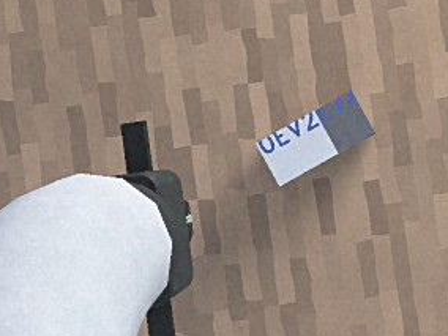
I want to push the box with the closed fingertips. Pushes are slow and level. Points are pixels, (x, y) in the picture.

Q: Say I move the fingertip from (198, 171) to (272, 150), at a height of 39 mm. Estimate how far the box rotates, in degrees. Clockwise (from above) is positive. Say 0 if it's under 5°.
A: 0
